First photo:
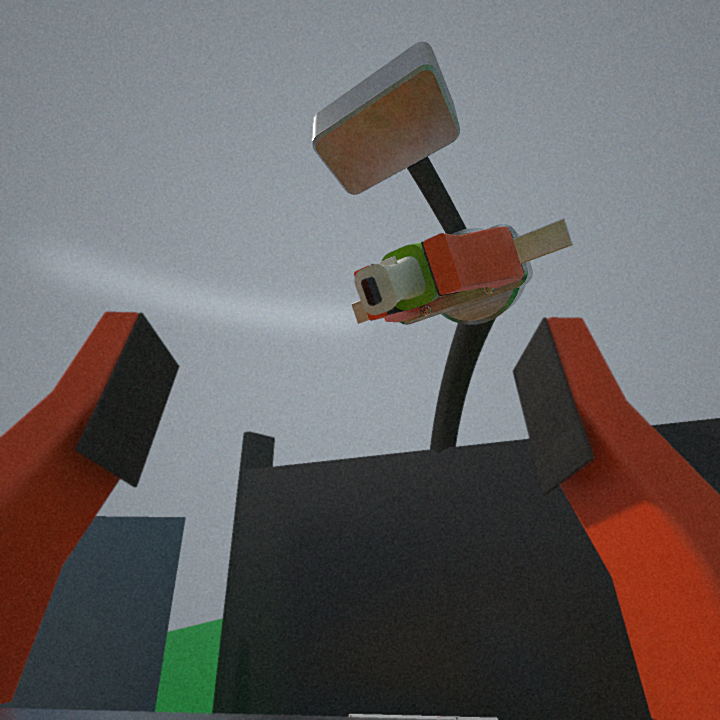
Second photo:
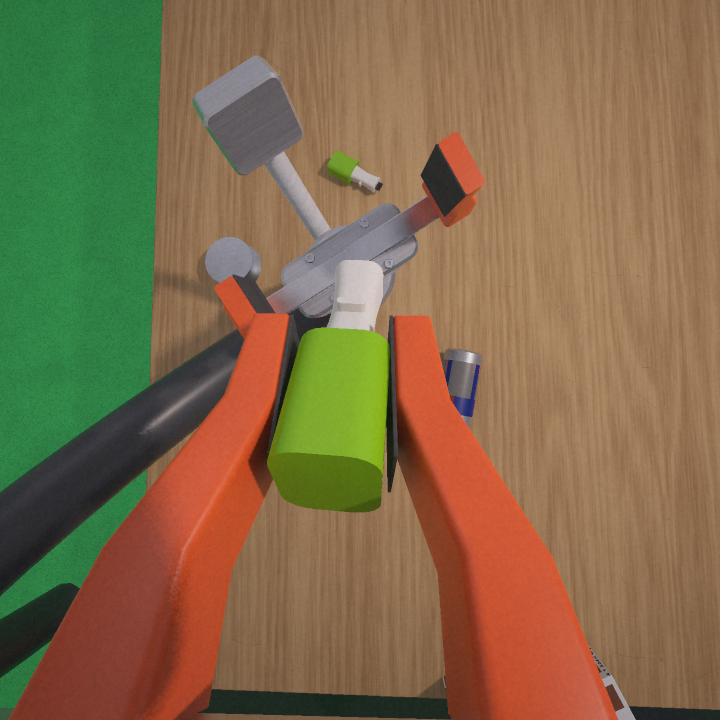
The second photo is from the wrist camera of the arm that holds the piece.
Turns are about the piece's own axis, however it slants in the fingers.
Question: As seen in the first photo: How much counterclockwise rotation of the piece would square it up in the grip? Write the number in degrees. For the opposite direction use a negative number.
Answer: +1
